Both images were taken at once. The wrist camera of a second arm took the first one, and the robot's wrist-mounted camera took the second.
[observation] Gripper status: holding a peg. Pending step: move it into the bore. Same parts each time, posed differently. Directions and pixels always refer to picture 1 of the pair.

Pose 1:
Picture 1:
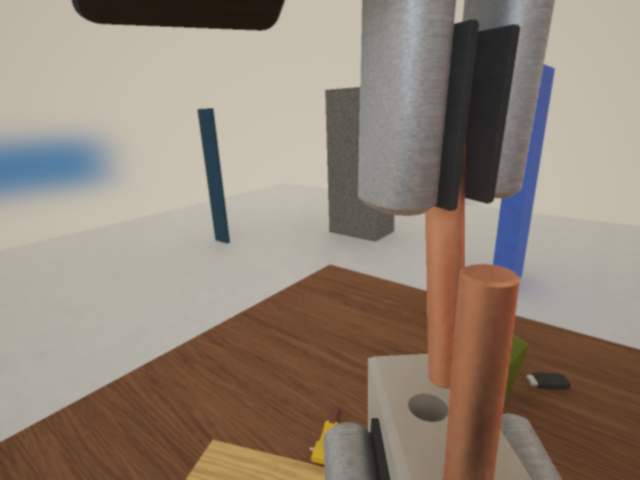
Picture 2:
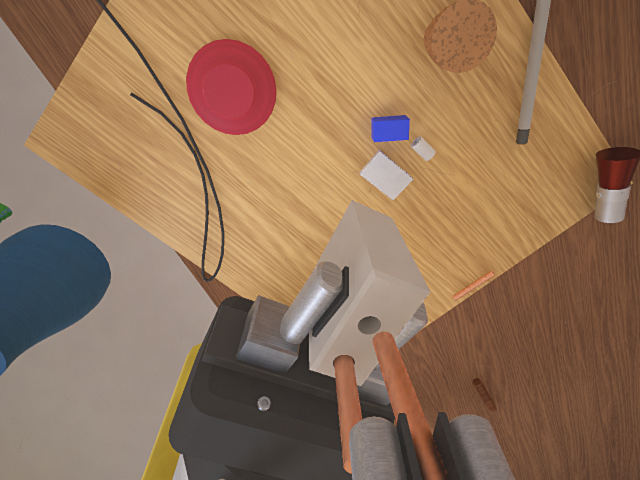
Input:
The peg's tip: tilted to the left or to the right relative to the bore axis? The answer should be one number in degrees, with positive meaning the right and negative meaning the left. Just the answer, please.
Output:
4.0

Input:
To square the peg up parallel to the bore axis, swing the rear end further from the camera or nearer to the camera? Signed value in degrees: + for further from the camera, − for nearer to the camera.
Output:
-5.2

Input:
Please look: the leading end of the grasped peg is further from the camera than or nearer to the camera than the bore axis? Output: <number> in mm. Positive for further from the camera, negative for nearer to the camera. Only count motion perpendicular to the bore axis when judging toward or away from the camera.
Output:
1.7
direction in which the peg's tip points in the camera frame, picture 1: [0.07, 0.98, 0.19]

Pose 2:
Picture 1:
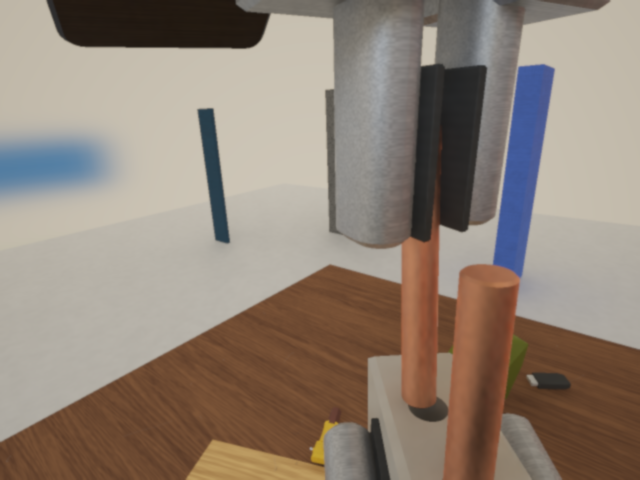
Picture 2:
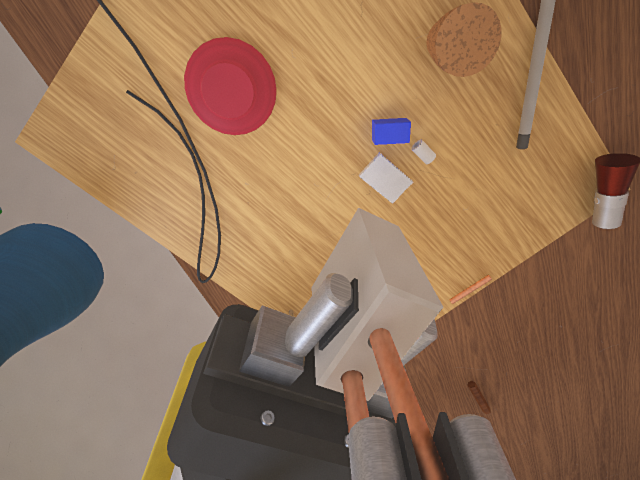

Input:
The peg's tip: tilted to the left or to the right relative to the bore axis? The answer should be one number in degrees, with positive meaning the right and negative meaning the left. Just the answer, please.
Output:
2.0

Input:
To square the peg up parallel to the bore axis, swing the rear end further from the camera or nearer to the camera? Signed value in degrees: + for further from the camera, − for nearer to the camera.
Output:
-4.4

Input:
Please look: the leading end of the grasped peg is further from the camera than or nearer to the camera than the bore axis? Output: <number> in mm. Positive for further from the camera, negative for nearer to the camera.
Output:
1.4
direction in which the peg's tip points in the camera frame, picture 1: [0.05, 0.98, 0.21]

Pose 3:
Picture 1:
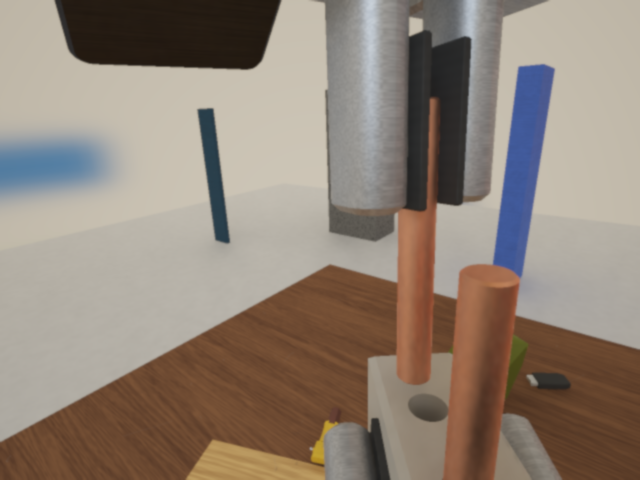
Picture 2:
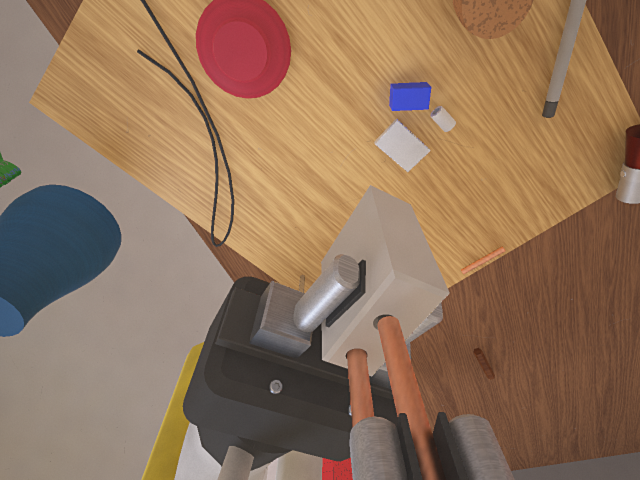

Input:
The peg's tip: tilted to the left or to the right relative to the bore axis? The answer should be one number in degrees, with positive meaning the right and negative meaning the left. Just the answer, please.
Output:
1.0

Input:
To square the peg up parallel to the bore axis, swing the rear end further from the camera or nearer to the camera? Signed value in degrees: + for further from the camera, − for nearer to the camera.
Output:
-2.8

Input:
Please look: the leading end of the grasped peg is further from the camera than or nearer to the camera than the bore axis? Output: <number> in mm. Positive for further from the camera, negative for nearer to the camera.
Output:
2.9
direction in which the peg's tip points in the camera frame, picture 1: [0.04, 0.97, 0.24]

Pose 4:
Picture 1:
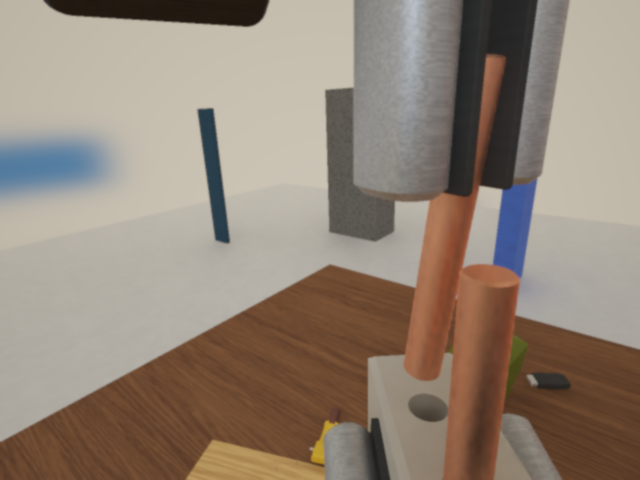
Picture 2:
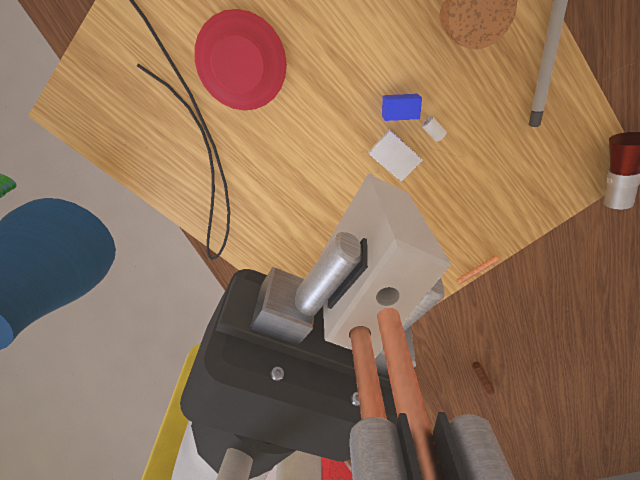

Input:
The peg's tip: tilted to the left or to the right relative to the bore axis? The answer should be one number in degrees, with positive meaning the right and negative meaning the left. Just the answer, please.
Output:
-5.8

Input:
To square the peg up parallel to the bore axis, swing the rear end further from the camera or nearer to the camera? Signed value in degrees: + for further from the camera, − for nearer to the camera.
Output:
4.7

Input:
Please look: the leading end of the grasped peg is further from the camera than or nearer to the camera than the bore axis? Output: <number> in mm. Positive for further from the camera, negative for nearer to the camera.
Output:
-0.9
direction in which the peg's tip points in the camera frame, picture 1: [-0.03, 0.92, 0.39]

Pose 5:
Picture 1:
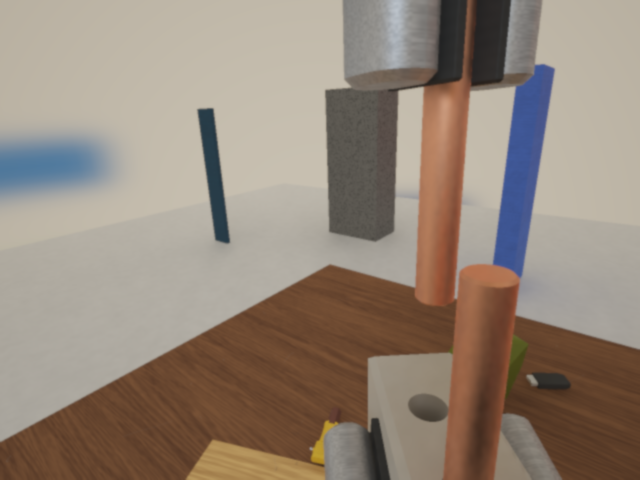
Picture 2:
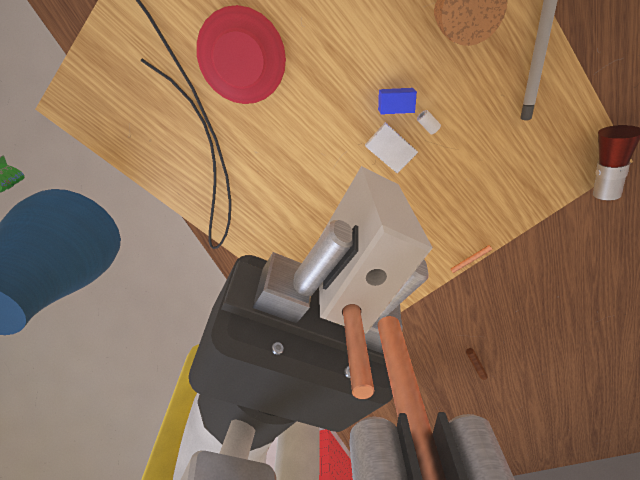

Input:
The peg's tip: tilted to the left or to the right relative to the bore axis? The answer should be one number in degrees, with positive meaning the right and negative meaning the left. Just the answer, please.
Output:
0.0

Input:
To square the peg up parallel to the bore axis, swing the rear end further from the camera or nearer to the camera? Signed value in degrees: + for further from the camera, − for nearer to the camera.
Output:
0.0

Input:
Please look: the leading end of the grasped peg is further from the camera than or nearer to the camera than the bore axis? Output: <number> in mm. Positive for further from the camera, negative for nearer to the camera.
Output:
0.0
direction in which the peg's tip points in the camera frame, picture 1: [0.04, 0.96, 0.29]

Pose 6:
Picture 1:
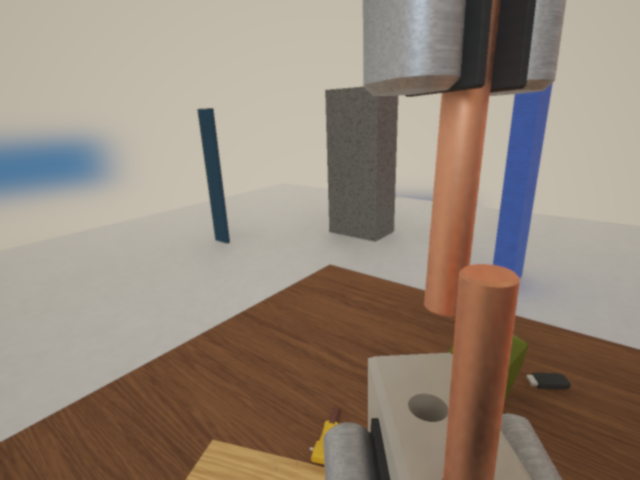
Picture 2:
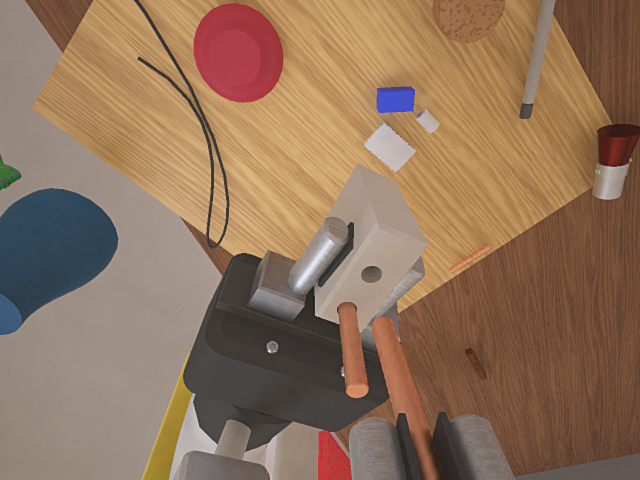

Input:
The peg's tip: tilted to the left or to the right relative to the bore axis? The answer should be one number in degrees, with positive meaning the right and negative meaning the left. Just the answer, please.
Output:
-1.6

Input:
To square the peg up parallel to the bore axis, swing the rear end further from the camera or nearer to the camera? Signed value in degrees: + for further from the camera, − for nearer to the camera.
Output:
-2.0

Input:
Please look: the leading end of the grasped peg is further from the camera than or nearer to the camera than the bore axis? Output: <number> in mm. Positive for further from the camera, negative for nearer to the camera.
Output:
-1.4
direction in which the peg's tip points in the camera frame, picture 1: [0.00, 0.96, 0.27]
